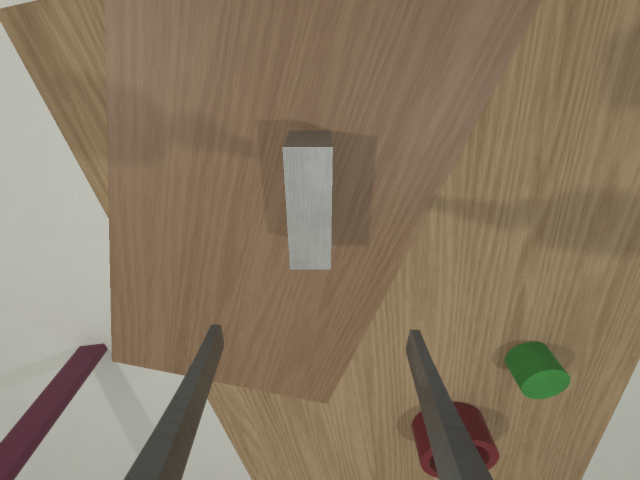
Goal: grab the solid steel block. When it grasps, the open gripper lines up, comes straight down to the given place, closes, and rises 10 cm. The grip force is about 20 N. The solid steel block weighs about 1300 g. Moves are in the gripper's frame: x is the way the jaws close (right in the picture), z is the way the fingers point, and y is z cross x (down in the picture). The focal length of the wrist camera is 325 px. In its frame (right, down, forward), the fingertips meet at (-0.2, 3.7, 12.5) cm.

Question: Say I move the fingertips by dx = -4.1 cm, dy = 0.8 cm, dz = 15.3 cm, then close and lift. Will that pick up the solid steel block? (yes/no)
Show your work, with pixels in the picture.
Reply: Open fingertips: (223, 195) and (312, 198)
Their height above the table: 2.4 cm
Way in: a finger hits the solid steel block at (314, 206).
Answer: no
